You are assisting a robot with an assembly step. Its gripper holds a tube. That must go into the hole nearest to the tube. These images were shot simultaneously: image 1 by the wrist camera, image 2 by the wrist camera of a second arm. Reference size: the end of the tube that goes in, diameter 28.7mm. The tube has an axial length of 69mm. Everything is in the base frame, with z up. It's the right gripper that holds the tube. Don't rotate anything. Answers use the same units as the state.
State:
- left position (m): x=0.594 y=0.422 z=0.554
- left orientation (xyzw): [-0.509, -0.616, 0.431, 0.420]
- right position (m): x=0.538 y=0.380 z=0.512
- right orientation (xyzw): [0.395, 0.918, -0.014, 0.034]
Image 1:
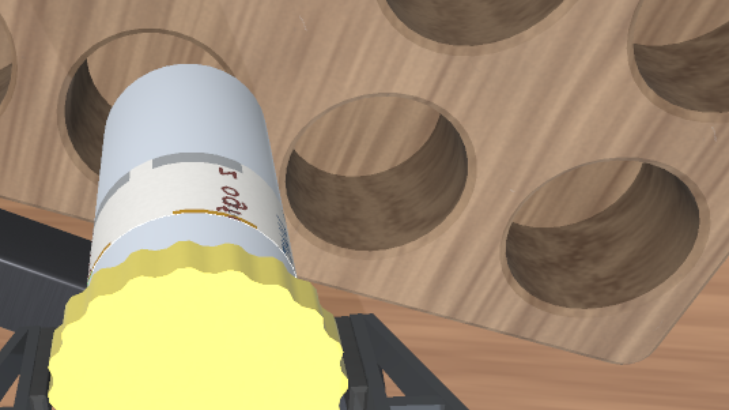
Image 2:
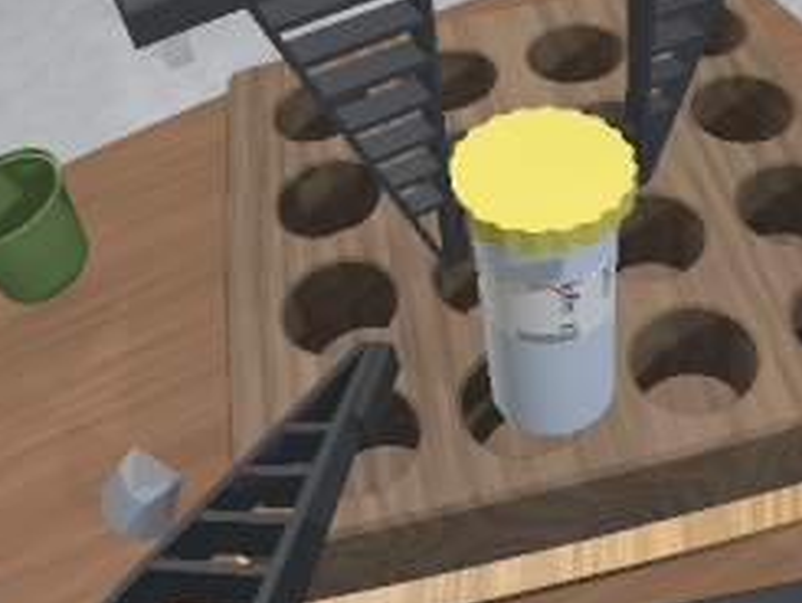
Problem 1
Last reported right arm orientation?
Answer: [0.395, 0.918, -0.014, 0.034]

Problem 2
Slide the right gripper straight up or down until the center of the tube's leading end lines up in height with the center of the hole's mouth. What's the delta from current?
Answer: x=0.000 y=0.000 z=-0.002

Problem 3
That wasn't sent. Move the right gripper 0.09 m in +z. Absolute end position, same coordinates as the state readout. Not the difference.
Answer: x=0.538 y=0.380 z=0.602
